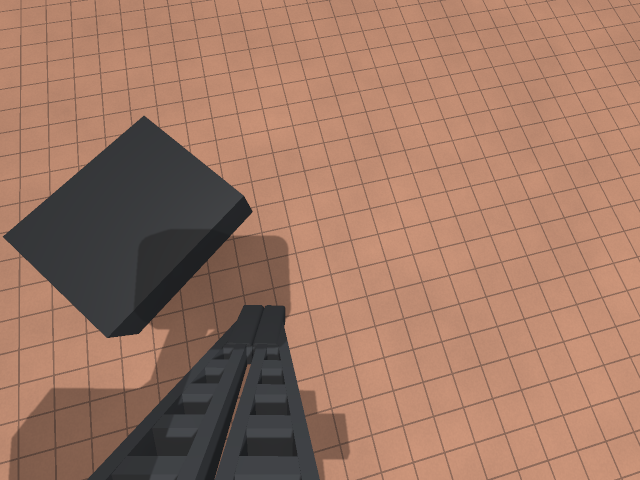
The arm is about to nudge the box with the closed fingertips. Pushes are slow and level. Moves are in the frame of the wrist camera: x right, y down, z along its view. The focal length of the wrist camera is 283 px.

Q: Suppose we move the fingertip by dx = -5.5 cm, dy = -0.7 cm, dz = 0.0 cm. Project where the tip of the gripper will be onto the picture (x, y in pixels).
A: (130, 296)

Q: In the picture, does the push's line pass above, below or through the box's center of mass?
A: Below it

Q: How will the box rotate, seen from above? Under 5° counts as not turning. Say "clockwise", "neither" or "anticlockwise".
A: clockwise
